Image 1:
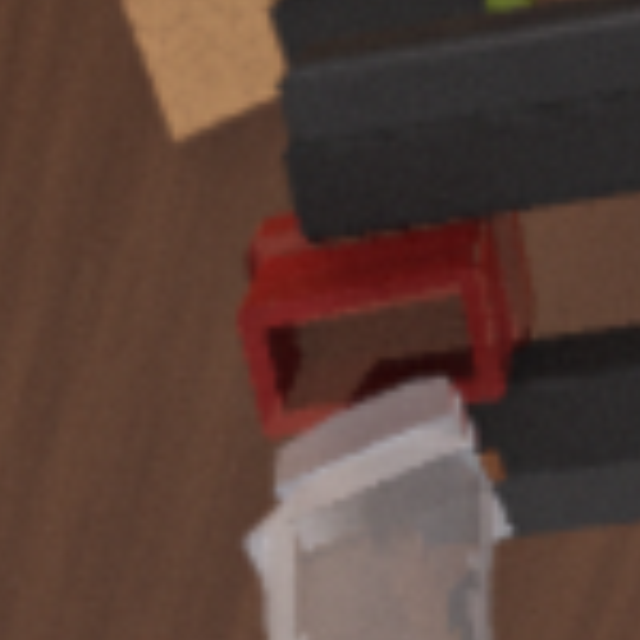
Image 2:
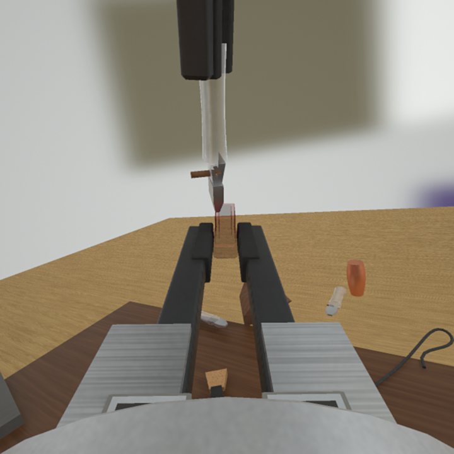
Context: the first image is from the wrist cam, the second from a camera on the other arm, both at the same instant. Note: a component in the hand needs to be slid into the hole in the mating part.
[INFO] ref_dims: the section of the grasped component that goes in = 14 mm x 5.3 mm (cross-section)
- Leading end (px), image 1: (377, 412)
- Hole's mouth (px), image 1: (370, 353)
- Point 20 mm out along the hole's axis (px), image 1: (344, 436)
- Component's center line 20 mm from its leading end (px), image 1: (377, 496)
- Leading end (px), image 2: (216, 209)
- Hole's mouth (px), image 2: (225, 210)
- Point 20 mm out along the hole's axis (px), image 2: (224, 174)
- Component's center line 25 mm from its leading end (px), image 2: (215, 164)
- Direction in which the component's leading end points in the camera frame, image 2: [0.01, 0.83, 0.56]
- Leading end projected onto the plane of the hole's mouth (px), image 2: (216, 210)
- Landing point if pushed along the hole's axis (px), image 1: (378, 410)
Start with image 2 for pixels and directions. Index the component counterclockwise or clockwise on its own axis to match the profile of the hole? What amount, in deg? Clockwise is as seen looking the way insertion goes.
12 degrees clockwise
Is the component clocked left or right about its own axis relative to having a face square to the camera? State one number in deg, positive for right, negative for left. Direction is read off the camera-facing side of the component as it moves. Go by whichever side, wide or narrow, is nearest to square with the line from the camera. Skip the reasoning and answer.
10
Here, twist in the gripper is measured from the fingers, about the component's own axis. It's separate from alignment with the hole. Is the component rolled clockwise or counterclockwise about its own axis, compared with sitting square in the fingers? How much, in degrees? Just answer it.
24 degrees counterclockwise
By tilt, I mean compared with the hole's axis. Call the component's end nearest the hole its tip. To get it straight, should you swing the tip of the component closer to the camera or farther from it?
closer
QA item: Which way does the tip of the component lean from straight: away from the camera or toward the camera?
The tip leans 5° away from the camera.
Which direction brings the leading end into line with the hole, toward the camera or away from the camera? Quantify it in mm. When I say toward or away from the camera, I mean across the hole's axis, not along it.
0.5 mm toward
